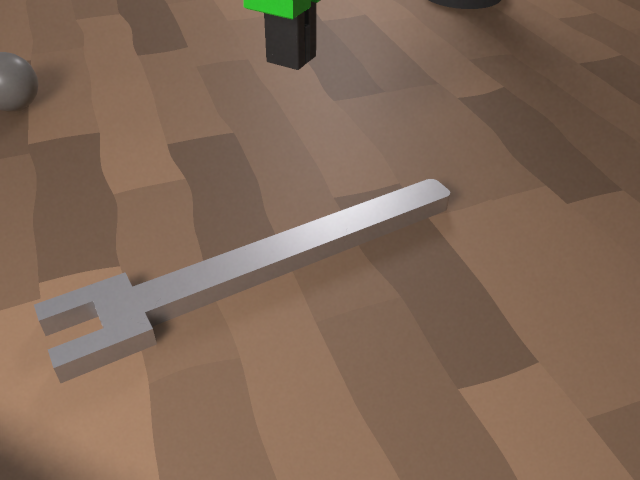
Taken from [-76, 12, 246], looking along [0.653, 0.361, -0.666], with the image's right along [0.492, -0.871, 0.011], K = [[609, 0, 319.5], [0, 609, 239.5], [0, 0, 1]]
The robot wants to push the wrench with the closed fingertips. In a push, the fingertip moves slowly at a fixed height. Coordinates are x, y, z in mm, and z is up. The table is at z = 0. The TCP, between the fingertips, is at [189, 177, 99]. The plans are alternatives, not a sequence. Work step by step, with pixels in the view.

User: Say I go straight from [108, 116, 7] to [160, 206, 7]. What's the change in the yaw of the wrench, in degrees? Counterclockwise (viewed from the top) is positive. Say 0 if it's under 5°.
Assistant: Center of mass: [252, 264]
Path: [314, 313] to [231, 204]
Looking along the push, its line passes 12 mm right of the center of mass.
Pushing on the right turns it counterclockwise.
Answer: 33

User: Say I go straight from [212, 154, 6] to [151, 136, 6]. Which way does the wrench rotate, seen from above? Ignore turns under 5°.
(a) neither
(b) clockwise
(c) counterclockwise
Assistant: Center of mass: [252, 264]
Path: [343, 187] to [322, 252]
Looking along the push, its line passes 36 mm left of the center of mass.
Pushing on the left turns it clockwise.
Answer: b

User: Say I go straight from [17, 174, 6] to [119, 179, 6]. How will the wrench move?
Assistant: Center of mass: [252, 264]
Path: [106, 397] to [227, 259]
Looking along the push, its line passes 15 mm left of the center of mass.
Pushing on the left turns it clockwise.
Answer: It slides, and turns clockwise by about 15° (seen from above).
